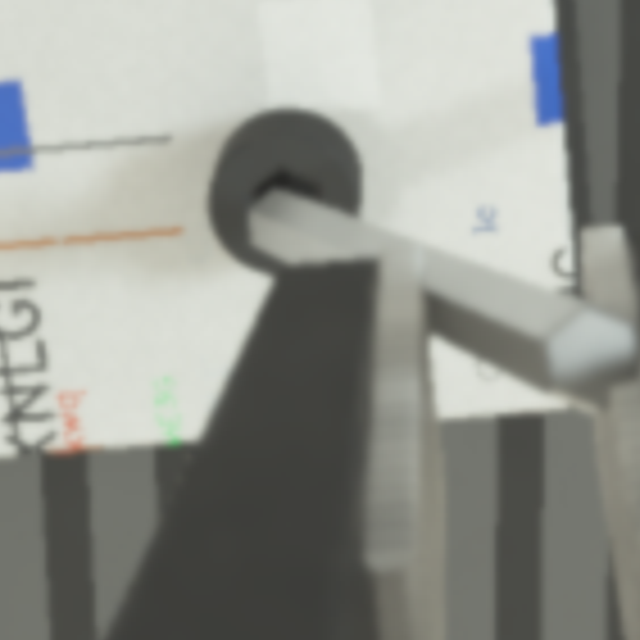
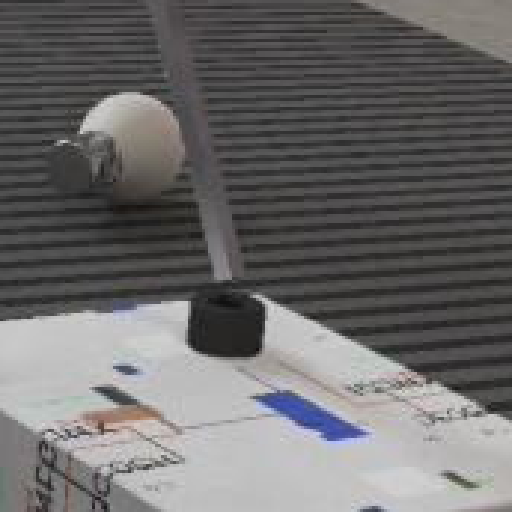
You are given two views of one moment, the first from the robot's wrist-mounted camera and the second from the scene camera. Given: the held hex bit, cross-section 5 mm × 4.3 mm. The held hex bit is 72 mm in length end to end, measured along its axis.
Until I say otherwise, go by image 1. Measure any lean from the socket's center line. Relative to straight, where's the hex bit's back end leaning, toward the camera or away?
It's leaning toward the camera.
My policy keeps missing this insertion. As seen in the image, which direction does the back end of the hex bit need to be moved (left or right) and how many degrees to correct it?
Left, 11 degrees
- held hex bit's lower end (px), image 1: [278, 222]
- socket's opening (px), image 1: [283, 207]
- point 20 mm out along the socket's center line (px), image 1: [264, 304]
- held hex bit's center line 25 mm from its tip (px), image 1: [353, 254]
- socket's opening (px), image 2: [228, 301]
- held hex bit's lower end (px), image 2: [231, 278]
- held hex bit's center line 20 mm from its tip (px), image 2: [198, 144]
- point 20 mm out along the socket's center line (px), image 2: [242, 168]
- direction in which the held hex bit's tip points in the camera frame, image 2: [0.23, 0.92, 0.33]
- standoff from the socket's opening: 3.6 mm
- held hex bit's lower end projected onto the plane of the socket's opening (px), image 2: [228, 301]
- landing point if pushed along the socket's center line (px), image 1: [282, 206]
